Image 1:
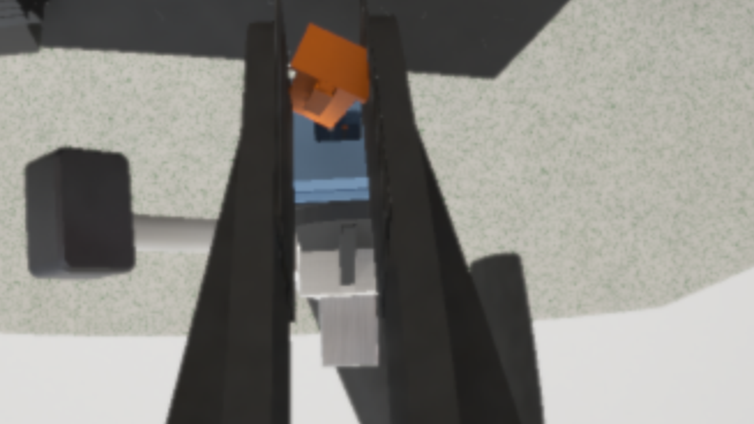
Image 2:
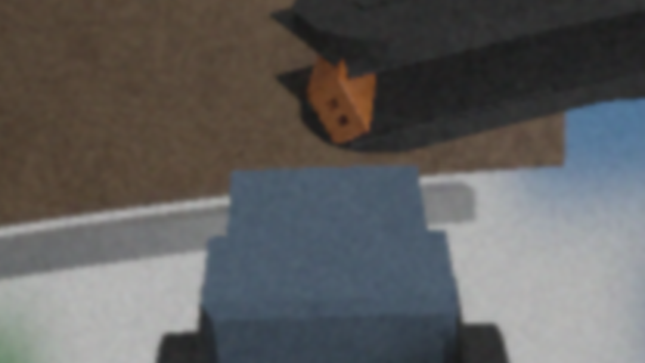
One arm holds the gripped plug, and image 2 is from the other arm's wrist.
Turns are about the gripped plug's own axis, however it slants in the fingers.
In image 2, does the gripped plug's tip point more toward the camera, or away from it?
Toward

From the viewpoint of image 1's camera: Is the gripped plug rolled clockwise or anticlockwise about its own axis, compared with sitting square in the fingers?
Clockwise

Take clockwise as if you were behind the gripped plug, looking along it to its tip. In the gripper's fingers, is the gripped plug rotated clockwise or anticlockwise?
Clockwise

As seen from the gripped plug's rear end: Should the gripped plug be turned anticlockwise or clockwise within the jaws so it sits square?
Anticlockwise
